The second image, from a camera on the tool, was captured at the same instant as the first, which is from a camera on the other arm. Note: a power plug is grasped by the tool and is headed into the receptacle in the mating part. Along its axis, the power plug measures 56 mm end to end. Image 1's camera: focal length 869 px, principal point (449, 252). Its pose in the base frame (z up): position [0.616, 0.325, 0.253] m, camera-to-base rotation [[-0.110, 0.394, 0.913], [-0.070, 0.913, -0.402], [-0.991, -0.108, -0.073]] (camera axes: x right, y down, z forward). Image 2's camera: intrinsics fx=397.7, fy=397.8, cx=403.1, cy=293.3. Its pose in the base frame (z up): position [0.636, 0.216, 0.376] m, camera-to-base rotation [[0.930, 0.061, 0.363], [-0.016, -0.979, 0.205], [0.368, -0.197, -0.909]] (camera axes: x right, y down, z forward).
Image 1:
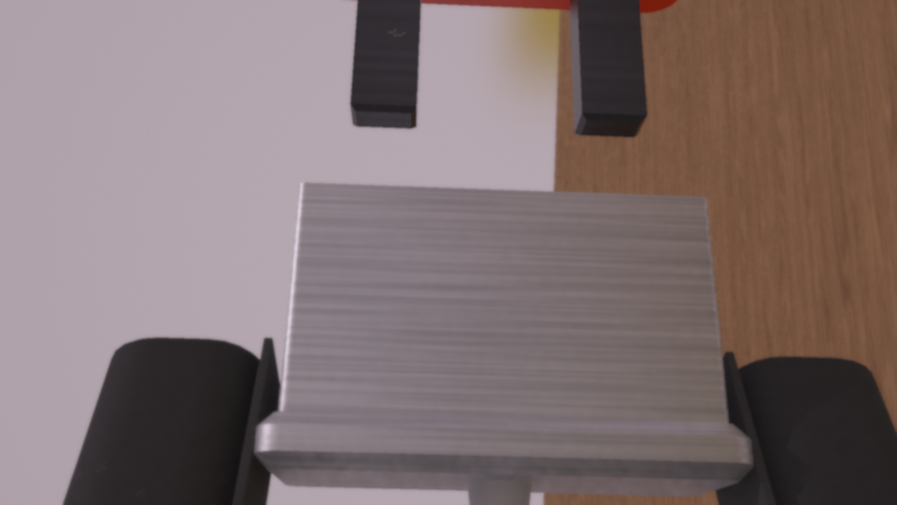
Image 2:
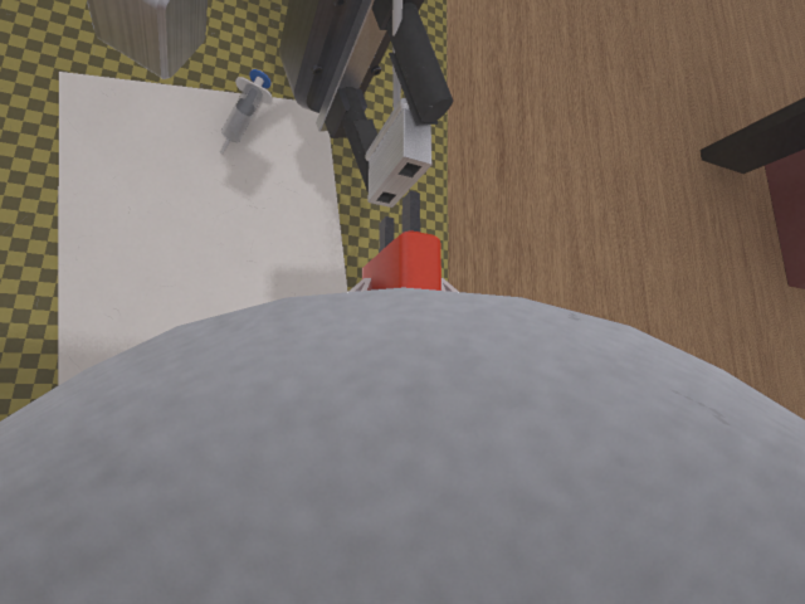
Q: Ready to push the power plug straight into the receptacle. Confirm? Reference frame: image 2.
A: Yes. It's lined up and straight, so slide it straight in.

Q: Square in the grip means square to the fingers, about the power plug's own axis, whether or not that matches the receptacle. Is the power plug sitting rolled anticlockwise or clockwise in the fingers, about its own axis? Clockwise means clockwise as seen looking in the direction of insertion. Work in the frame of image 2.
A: clockwise
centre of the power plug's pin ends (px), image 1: (497, 124)
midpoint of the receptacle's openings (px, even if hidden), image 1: (498, 216)
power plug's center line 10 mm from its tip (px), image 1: (497, 37)
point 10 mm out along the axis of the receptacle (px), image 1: (498, 121)
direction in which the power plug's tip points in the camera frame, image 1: [-0.02, 0.93, -0.36]
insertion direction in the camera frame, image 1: [-0.02, 0.93, -0.36]
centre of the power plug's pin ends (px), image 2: (398, 207)
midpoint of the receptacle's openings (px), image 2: (397, 184)
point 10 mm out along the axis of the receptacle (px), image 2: (397, 208)
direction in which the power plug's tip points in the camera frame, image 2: [0.00, -0.96, 0.27]
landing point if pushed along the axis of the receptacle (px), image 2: (398, 185)
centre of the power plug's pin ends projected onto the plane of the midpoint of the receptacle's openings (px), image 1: (497, 217)
